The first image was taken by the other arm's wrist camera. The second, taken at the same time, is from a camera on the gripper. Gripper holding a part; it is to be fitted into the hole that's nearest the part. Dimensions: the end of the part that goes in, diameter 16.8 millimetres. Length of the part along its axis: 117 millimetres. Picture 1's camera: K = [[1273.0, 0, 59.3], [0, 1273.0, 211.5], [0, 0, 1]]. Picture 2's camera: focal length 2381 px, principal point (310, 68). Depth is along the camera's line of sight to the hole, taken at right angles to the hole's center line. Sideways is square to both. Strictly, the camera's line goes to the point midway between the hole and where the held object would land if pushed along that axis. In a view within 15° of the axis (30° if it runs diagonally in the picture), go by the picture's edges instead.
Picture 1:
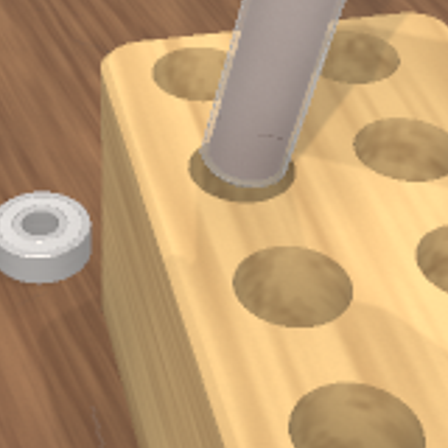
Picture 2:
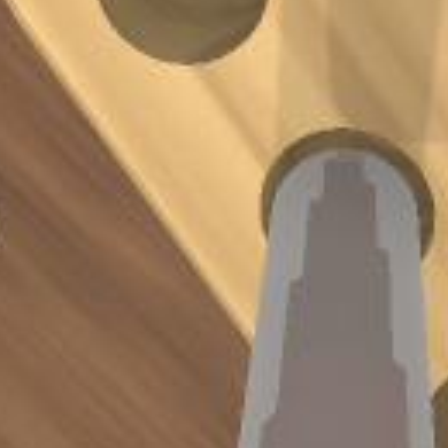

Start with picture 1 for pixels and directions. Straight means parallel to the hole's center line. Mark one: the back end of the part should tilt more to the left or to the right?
left

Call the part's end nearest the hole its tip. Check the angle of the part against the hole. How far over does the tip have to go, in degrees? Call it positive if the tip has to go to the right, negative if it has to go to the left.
+10.1°
